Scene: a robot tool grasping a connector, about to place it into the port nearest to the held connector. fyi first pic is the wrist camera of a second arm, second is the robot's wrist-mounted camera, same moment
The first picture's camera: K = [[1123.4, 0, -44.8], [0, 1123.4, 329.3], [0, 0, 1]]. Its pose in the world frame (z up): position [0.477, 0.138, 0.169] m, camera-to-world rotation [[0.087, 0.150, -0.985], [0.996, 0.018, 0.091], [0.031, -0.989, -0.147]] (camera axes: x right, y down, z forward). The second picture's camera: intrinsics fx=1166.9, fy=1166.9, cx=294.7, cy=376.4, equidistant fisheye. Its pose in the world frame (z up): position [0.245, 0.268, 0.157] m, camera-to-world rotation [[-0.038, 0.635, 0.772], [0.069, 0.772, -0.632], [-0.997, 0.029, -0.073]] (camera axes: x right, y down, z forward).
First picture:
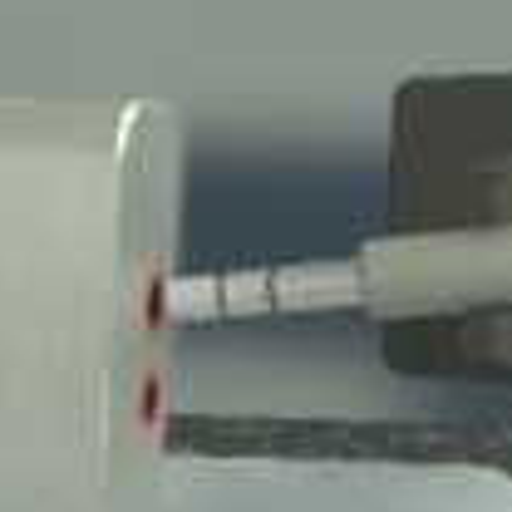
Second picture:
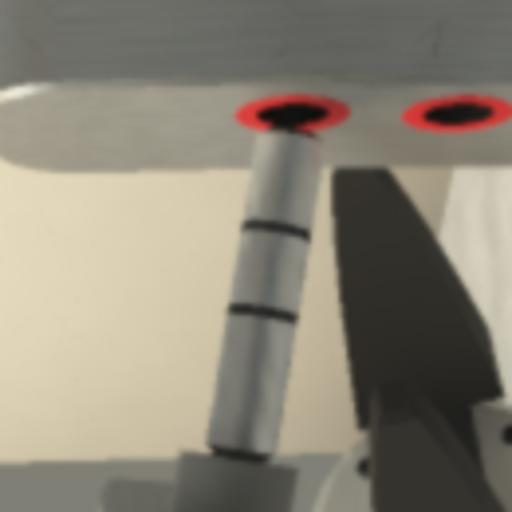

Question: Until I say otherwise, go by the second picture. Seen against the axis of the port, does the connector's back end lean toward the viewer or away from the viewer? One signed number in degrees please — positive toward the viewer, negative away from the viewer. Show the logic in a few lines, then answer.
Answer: If it were straight, the connector would be seen about 72° from end-on
It's seen about 75° from end-on
Its back end leans 75 - 72 = 3° away from the viewer, so its leading end points toward the viewer
=> -3
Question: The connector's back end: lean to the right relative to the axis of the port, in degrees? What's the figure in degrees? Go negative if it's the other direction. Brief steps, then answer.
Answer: Leading end at (292, 132)
30 mm back along its center line: (239, 459)
If it were straight, that would be at (305, 463)
The difference has a component of 66.2 px to the left
At about 11.37 px/mm, that's 66.2 / 11.37 = 5.8 mm
Its back end leans asin(5.8 / 30) = 11° that way, so its leading end points to the right
=> -11
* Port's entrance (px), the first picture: (155, 301)
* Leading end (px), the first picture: (166, 301)
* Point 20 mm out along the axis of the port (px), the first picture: (288, 313)
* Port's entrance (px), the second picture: (292, 114)
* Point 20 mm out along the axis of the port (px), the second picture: (301, 330)
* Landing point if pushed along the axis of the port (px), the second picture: (292, 114)
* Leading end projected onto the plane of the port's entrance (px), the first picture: (155, 300)
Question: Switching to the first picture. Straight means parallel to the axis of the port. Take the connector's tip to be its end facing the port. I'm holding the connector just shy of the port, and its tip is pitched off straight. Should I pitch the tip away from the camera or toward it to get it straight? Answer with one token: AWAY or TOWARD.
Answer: TOWARD
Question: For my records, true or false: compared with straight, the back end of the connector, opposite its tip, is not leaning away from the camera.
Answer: True
